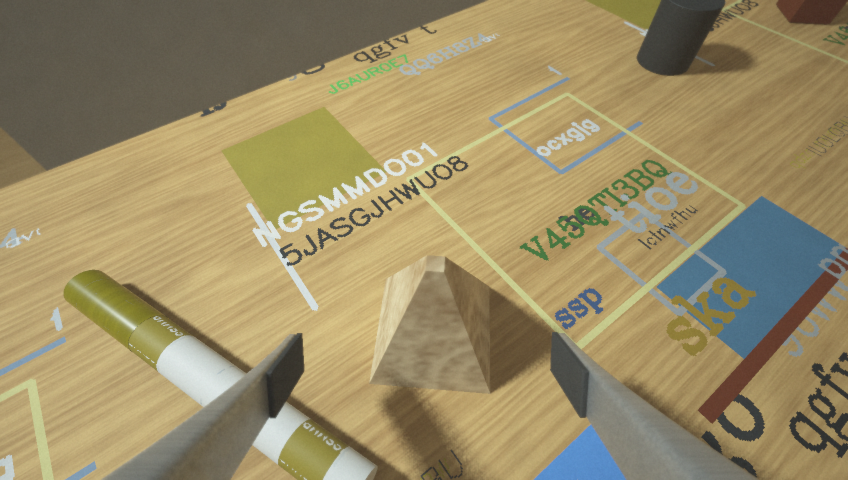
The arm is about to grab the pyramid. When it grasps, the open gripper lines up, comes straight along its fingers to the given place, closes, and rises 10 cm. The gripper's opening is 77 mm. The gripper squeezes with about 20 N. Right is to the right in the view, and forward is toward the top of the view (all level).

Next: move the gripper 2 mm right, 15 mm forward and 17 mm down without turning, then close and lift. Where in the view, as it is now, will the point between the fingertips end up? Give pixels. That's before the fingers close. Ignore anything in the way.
[431, 327]

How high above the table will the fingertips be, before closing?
15 mm

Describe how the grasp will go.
It's held firmly, and lifts cleanly.

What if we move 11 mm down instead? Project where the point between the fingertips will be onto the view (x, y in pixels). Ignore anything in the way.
[427, 363]

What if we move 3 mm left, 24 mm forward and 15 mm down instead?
[417, 303]

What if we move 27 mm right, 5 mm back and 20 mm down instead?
[505, 387]

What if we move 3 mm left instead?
[418, 350]

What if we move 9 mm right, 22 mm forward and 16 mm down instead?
[450, 309]

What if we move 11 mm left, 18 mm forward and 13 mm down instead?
[395, 315]

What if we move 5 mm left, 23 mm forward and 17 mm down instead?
[412, 309]
